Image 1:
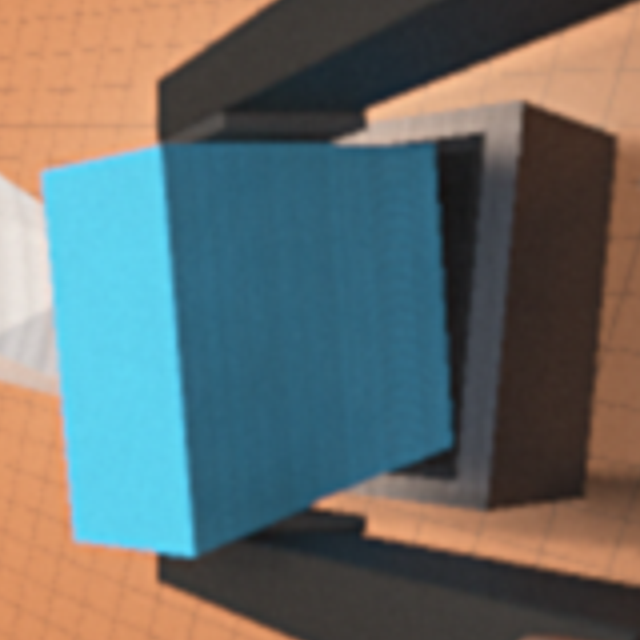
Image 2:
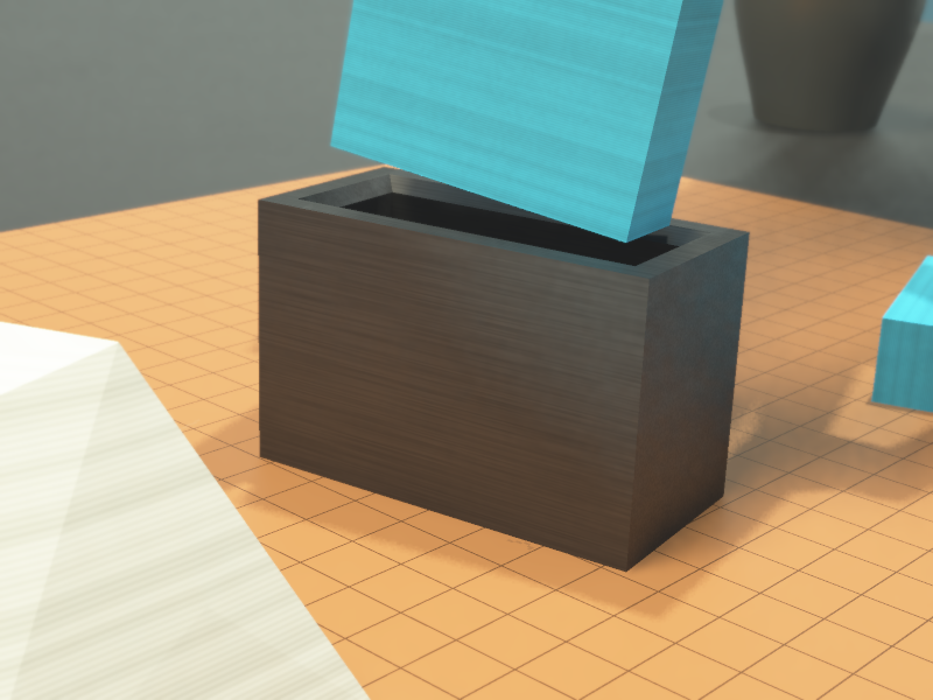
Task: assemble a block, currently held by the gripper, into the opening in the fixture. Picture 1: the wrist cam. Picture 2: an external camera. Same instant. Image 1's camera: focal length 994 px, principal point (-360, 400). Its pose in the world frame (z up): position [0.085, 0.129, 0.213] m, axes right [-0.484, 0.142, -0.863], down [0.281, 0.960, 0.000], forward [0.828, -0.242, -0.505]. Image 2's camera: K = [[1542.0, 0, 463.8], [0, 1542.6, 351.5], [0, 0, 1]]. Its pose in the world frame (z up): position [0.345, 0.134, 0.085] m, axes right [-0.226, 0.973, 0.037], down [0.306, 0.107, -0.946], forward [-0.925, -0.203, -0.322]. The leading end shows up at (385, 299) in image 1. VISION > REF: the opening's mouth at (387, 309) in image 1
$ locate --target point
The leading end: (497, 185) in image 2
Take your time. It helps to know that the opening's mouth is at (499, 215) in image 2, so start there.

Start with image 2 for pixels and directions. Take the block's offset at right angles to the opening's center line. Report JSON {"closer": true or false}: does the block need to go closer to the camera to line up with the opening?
{"closer": true}
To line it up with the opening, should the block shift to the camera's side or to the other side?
the camera's side
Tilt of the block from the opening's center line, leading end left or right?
left
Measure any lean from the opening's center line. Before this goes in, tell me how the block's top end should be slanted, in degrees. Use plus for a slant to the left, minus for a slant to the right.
+8.6°
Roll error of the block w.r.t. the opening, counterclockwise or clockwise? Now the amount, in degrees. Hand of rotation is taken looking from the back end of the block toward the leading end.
counterclockwise, 4.0°
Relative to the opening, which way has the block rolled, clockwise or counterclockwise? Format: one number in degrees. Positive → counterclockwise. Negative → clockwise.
4.0
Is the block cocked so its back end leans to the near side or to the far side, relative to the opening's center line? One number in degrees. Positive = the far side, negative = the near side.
-1.4
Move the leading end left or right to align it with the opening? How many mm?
right, 0.4 mm
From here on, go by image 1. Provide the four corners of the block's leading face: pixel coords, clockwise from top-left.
(322, 162), (433, 142), (451, 444), (342, 441)
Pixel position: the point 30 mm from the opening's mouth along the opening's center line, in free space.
(282, 299)
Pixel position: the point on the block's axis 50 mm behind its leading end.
(213, 335)
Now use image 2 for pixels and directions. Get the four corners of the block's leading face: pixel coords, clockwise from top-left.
(330, 146), (386, 135), (669, 225), (626, 243)
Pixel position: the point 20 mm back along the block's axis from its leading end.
(527, 33)
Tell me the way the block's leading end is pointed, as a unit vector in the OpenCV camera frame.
[-0.18, 0.92, 0.34]
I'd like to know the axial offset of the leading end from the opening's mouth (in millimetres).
3.6 mm
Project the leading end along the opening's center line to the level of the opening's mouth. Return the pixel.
(496, 212)
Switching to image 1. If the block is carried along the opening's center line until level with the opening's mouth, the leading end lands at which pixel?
(396, 301)
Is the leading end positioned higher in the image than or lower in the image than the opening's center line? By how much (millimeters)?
higher, 1.4 mm
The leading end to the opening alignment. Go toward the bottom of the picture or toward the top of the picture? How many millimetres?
down, 1.4 mm
